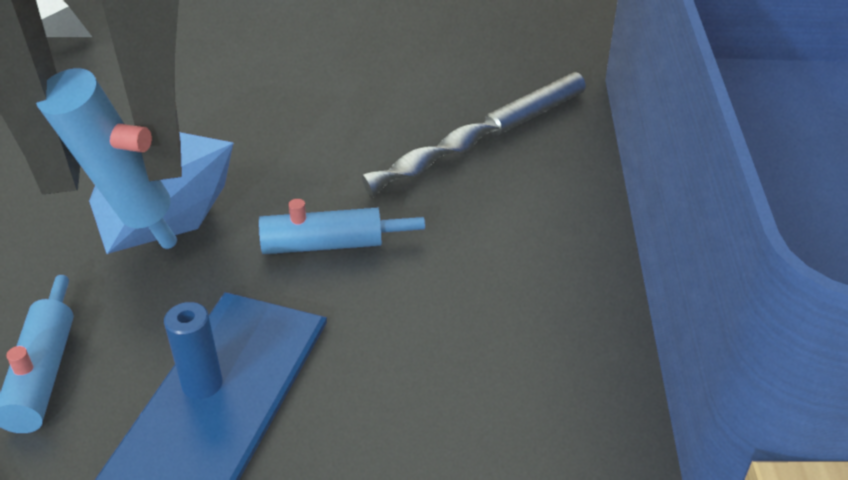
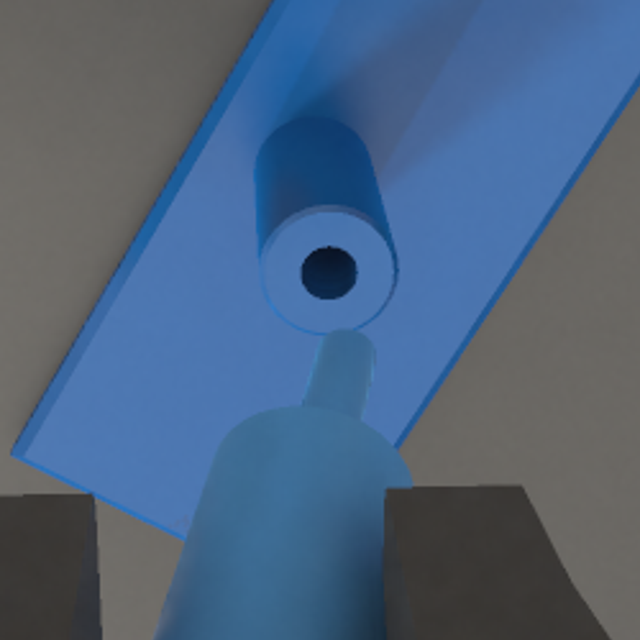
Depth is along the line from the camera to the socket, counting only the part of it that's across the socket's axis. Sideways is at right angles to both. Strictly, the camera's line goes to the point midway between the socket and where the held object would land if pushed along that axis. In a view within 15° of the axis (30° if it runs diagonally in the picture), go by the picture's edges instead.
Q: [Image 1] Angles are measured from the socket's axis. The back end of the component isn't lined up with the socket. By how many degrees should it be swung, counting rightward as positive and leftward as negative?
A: +13°

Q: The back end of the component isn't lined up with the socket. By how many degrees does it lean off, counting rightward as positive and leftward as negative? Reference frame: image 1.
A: -13°

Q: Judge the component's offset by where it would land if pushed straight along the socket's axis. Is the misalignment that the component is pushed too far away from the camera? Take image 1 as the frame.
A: Yes

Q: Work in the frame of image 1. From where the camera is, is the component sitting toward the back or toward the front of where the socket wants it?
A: back

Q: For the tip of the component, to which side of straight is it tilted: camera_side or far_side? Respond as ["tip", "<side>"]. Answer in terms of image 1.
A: ["tip", "far_side"]

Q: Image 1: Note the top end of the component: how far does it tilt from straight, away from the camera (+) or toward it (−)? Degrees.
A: -10°
